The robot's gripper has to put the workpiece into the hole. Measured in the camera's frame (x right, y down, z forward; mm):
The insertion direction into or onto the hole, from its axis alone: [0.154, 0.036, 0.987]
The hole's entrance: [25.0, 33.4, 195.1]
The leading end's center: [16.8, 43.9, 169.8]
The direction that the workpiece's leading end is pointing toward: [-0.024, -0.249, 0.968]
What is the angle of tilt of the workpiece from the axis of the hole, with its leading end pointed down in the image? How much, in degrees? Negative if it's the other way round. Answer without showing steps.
-16.5

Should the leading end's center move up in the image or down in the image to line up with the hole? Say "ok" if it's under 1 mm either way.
up

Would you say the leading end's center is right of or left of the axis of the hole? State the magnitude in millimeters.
4.2 mm left

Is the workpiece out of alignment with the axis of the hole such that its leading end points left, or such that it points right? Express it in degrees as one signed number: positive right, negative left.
-9.9
